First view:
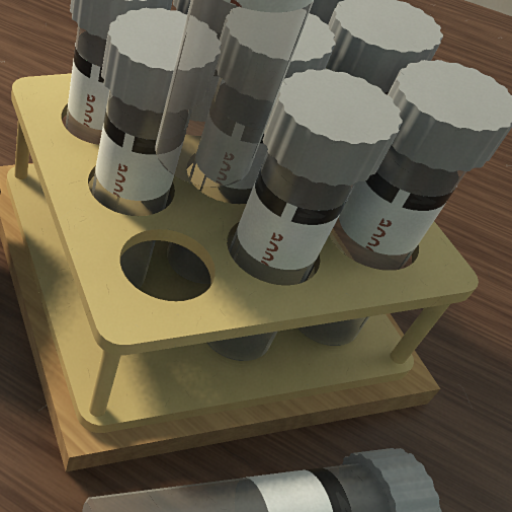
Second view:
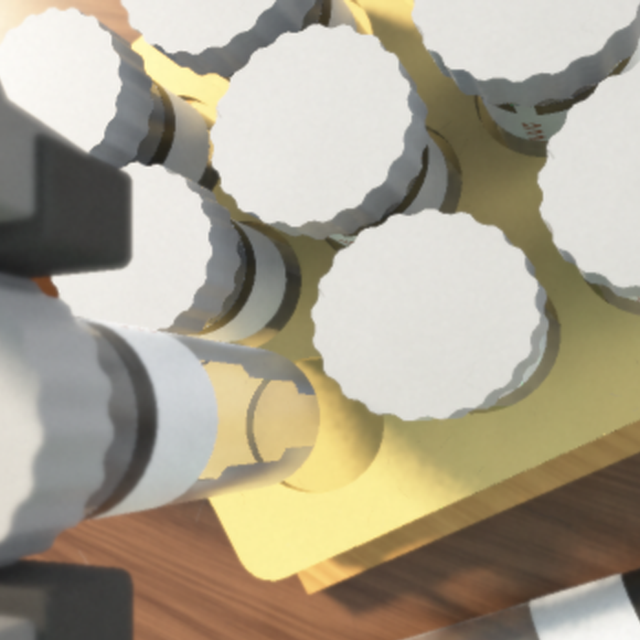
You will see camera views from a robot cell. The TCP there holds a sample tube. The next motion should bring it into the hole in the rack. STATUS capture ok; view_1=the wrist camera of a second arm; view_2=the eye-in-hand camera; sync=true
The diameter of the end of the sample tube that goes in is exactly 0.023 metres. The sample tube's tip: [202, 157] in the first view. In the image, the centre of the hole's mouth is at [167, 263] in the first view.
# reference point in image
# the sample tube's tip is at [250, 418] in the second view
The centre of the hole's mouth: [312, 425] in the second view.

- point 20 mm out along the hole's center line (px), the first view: [183, 211]
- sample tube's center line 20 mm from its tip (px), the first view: [223, 86]
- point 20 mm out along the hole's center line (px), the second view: [279, 426]
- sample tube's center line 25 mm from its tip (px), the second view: [190, 418]
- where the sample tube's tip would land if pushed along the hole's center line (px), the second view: [314, 418]
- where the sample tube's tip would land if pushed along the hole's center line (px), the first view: [169, 260]

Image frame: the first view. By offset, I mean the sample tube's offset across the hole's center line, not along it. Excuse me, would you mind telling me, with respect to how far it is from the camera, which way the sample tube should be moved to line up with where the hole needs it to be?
Nearer the camera

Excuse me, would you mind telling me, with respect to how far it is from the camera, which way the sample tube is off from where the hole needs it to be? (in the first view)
Too far from the camera

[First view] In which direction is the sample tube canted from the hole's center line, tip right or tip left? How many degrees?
0.0°

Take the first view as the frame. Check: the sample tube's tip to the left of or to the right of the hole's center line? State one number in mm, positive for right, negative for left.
0.4

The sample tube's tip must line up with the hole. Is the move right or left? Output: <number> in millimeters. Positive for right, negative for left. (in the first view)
-0.4

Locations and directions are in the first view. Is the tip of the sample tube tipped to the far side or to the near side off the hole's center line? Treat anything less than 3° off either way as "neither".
neither
